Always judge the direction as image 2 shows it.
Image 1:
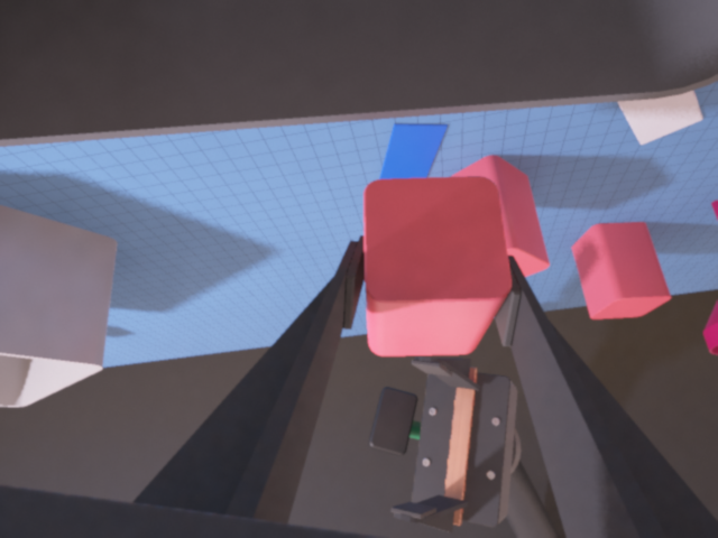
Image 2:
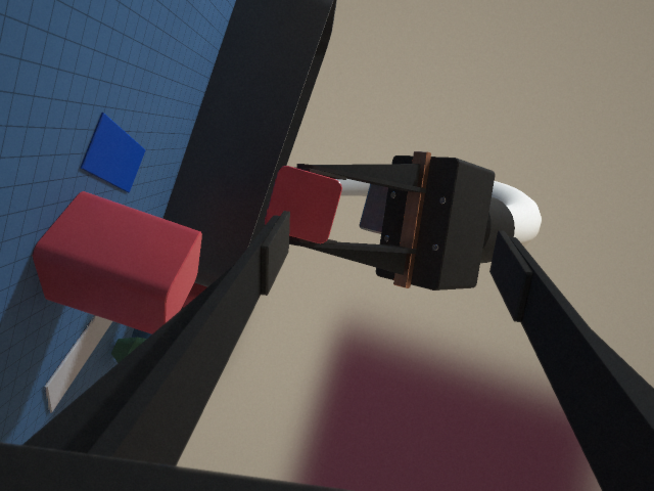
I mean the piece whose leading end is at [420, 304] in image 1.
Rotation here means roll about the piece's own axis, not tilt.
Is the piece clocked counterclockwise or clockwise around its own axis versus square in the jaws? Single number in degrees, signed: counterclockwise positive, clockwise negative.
-8
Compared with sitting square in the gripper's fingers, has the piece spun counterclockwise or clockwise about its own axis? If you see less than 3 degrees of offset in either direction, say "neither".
clockwise
